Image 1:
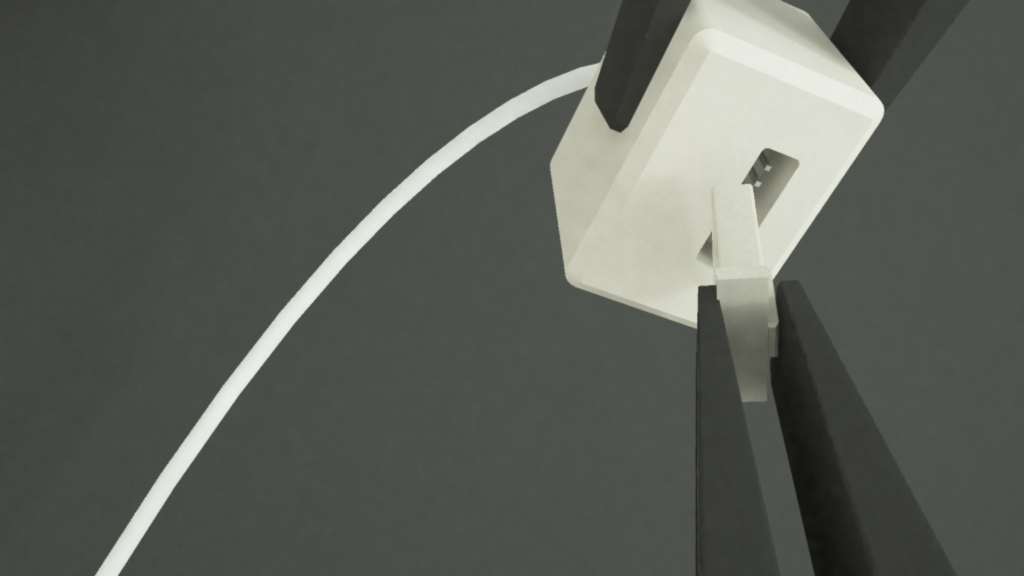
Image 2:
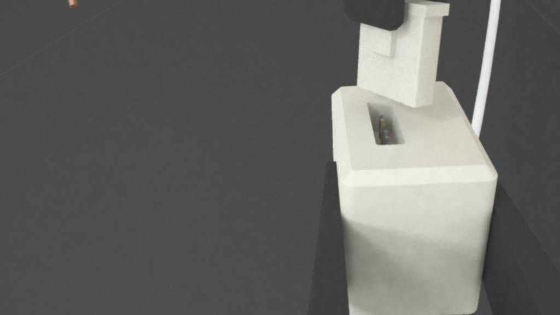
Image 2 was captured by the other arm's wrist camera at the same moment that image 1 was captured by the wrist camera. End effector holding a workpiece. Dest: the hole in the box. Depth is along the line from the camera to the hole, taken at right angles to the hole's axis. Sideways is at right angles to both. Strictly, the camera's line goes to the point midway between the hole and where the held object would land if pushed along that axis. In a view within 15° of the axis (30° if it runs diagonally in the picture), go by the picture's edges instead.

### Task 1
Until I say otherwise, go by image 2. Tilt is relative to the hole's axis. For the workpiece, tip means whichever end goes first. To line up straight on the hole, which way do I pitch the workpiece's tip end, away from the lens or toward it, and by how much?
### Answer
Away from the lens, 10°
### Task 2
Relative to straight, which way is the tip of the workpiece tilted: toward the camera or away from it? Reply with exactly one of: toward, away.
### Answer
toward
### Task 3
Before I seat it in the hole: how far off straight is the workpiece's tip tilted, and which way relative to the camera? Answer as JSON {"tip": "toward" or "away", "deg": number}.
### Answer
{"tip": "toward", "deg": 10}
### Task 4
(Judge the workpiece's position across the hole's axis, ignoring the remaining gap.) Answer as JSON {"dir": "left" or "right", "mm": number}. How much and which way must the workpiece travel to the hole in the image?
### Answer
{"dir": "left", "mm": 1}
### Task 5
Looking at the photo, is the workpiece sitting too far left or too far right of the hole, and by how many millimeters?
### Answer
Too far right, 1 mm
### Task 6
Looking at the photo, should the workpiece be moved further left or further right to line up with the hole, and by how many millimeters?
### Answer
Further left, 1 mm
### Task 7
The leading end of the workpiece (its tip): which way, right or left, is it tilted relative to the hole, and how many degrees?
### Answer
Left, 3°
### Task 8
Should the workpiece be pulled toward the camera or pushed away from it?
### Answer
pulled
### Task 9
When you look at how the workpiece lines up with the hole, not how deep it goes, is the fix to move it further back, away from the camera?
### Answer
No
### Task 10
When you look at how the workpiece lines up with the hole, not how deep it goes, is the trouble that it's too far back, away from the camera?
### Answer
Yes
